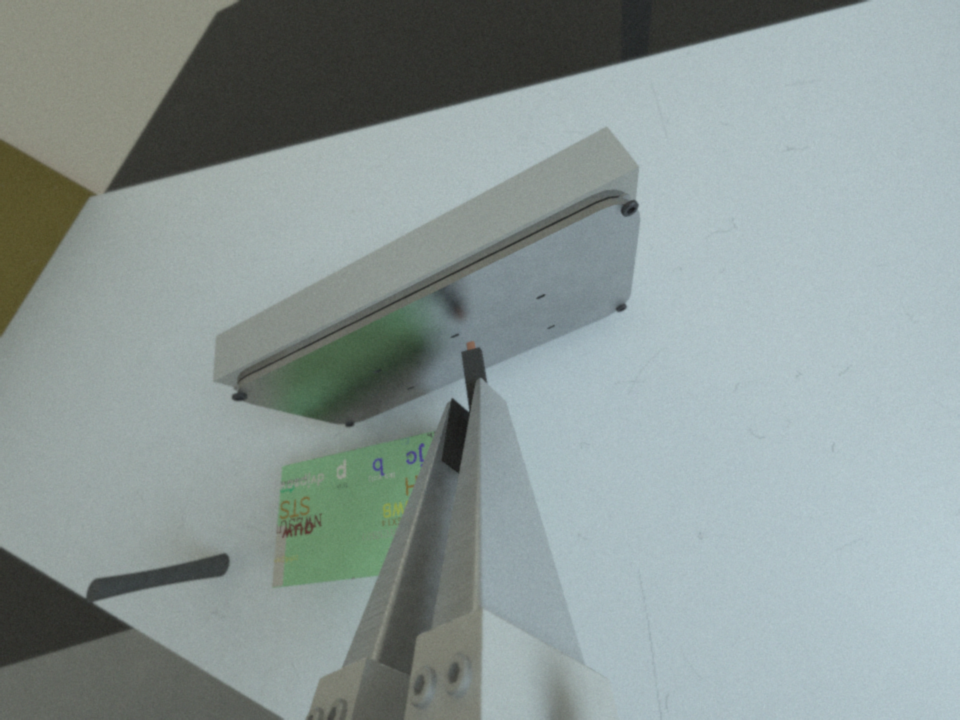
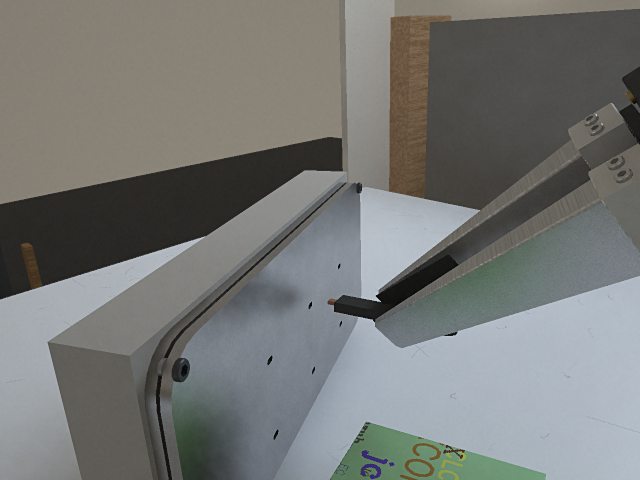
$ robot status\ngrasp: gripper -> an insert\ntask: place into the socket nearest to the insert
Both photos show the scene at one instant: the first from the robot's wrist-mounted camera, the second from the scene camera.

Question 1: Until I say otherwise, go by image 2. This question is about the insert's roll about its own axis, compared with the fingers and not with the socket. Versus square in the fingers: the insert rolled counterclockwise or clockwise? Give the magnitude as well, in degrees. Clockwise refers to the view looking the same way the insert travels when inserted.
Can't tell exactly from this view: somewhere between 25° clockwise and 3° counterclockwise. I'd look again from closer, or from another side.

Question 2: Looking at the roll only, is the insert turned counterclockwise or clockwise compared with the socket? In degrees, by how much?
Can't tell exactly from this view: probably between 28° clockwise and 1° counterclockwise. A closer look or another angle would help.

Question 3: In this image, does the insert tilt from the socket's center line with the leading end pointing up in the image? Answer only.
yes

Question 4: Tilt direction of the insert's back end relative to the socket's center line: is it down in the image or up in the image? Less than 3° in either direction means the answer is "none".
down

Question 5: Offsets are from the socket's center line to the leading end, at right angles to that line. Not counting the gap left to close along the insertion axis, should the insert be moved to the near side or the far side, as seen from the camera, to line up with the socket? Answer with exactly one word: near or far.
near

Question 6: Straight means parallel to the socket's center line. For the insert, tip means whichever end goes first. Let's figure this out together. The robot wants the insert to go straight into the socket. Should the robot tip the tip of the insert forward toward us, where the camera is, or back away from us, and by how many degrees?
Forward toward us, 8 degrees.
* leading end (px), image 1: (470, 342)
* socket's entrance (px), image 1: (455, 335)
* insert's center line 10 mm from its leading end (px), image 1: (473, 360)
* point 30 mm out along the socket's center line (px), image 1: (470, 387)
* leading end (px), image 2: (329, 301)
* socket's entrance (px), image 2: (310, 305)
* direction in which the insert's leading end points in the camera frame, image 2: [-0.89, -0.13, 0.44]
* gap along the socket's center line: 7.2 mm
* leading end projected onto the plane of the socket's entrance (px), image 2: (314, 299)
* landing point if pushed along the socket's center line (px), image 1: (466, 330)

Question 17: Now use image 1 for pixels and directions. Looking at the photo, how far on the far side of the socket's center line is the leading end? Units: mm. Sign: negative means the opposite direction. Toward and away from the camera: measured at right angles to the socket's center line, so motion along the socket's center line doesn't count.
-1.4

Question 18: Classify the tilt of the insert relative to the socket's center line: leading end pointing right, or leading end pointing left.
right

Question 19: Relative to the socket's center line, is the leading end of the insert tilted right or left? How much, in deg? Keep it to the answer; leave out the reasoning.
8° right
